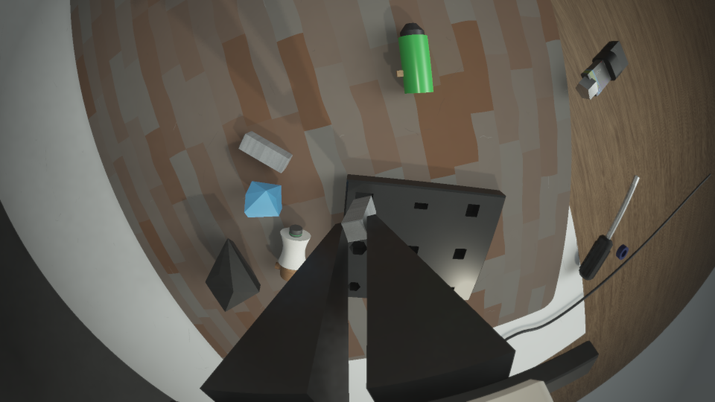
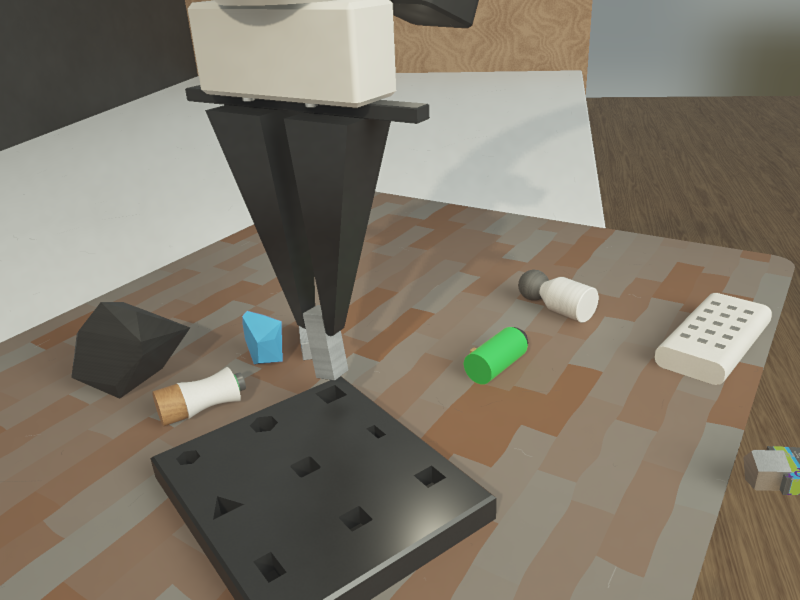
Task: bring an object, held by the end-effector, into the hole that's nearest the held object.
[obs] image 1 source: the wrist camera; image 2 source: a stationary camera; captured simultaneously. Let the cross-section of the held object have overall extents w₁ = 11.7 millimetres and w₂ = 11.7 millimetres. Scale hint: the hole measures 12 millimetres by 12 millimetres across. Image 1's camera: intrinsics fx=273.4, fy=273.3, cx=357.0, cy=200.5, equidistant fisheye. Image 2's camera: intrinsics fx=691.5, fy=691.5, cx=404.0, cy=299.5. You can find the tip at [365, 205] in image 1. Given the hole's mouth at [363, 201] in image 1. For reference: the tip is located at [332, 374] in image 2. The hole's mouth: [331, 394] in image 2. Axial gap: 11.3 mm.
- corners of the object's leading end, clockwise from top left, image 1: [354, 199], [370, 196], [375, 211], [359, 214]
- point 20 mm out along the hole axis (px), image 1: [364, 213]
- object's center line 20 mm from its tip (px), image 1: [359, 218]
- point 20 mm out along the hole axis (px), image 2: [327, 361]
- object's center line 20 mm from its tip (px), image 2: [325, 338]
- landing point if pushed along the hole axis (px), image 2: [334, 393]
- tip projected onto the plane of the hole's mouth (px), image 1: [364, 198]
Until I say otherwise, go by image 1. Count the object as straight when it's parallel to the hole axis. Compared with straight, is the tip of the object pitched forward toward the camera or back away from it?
The tip is pitched back away from the camera.
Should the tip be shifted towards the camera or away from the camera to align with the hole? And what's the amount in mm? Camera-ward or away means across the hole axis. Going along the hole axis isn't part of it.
1.7 mm away
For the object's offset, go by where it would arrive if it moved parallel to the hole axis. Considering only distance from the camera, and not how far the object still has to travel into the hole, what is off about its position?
It is too close to the camera
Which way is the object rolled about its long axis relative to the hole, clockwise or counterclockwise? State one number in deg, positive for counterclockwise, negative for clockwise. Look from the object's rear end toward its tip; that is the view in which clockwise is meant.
23
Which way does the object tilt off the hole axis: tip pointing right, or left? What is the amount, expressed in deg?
10° right
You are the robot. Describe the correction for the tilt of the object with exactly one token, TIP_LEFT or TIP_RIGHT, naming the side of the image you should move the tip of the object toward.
TIP_LEFT
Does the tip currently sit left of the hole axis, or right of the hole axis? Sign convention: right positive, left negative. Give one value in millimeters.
0.8
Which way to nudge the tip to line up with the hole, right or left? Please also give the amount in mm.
0.8 mm left
